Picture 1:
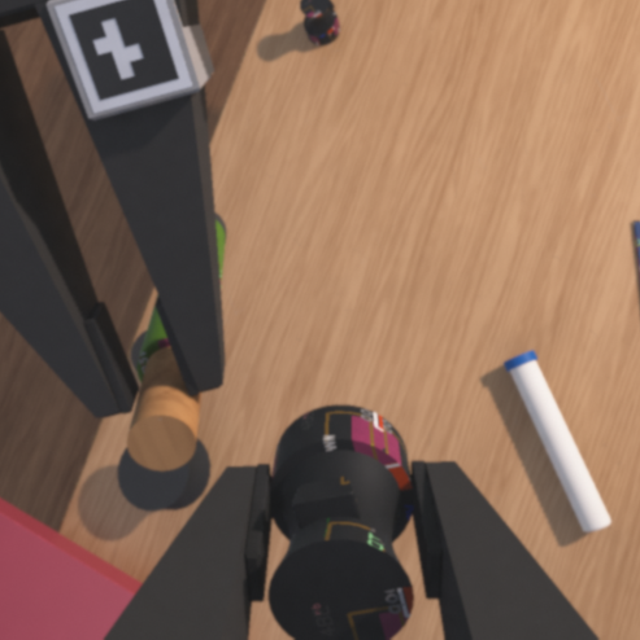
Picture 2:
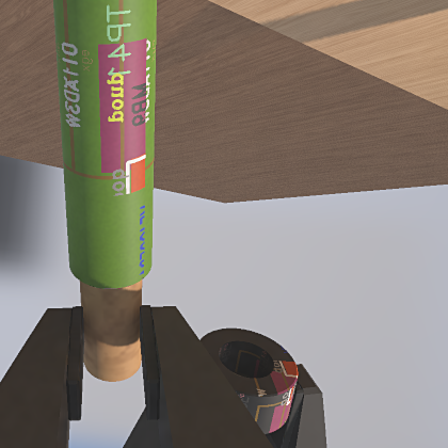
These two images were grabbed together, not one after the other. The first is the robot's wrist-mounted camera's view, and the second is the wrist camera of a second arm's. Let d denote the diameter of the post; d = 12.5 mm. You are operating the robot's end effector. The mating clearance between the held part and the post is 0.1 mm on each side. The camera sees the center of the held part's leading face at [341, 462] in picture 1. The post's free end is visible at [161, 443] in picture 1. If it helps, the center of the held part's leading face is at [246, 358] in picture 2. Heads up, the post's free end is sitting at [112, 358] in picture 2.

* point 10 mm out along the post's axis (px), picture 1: [154, 479]
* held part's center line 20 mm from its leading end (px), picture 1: [340, 539]
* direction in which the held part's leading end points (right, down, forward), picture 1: [0.04, -0.35, 0.94]
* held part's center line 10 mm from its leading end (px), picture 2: [239, 392]
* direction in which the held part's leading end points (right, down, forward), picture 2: [0.07, -0.93, -0.36]
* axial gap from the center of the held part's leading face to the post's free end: 8 mm
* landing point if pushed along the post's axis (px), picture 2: [249, 331]
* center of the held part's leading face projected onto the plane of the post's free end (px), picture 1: [335, 433]

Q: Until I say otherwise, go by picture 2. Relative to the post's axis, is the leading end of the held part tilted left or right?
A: right

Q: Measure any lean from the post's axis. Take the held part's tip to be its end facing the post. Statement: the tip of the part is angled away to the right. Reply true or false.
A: true

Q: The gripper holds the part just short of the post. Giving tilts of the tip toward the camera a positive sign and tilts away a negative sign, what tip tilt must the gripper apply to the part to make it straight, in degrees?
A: +7°

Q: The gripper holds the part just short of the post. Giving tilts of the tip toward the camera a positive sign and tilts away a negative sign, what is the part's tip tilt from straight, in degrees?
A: -7°

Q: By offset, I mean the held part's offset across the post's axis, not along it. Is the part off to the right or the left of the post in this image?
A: The right

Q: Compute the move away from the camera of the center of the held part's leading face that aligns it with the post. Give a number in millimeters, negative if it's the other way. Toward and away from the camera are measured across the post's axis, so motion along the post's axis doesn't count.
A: -13
